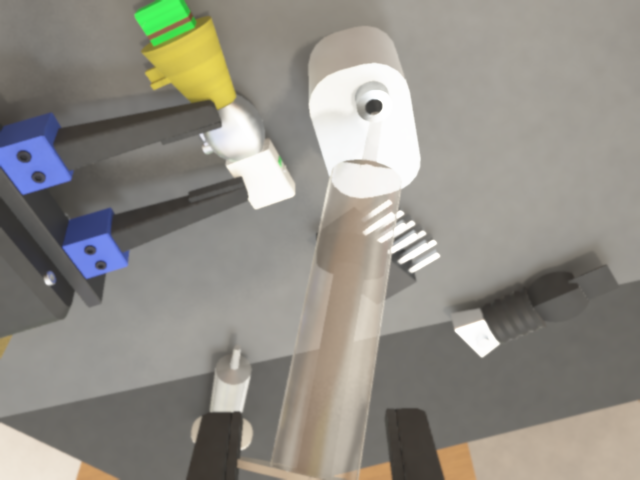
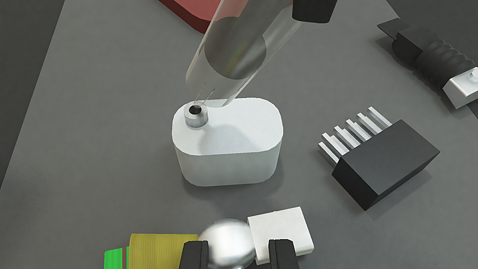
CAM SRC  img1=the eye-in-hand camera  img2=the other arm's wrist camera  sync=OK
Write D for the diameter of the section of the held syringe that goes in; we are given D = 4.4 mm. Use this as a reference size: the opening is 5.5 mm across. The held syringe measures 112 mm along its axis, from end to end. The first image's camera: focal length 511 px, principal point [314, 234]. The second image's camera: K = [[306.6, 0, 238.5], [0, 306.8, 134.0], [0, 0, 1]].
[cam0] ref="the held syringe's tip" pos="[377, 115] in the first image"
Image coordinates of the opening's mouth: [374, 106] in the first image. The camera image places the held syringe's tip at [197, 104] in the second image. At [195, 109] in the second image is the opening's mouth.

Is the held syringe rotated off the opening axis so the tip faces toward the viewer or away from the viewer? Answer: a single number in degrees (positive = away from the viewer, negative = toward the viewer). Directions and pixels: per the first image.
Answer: -21
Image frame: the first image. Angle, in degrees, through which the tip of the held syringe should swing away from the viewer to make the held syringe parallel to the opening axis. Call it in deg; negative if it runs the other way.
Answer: 21
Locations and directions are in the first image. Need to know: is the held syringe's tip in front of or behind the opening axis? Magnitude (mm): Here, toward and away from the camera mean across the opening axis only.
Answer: 1 mm behind
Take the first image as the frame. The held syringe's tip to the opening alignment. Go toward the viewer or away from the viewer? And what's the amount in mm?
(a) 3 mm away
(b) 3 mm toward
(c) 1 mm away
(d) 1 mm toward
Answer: d
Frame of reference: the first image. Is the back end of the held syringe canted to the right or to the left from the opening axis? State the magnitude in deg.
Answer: 18° left
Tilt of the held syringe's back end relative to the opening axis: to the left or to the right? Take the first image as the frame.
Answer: Left
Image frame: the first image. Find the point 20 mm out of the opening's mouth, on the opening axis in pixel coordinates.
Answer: [381, 144]
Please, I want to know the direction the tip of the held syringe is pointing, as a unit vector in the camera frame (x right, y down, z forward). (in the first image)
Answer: [0.19, -0.91, 0.37]
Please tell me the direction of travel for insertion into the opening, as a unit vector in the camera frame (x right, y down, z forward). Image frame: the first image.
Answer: [-0.02, -0.68, 0.73]
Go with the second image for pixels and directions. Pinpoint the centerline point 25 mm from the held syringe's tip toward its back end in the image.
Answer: [215, 77]
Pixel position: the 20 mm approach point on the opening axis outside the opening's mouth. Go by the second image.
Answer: [189, 75]
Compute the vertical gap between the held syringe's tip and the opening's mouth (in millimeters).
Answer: 3
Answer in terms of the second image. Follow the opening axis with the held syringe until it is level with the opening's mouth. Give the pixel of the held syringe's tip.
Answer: [198, 109]
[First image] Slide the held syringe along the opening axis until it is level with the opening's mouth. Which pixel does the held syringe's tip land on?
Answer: [376, 110]
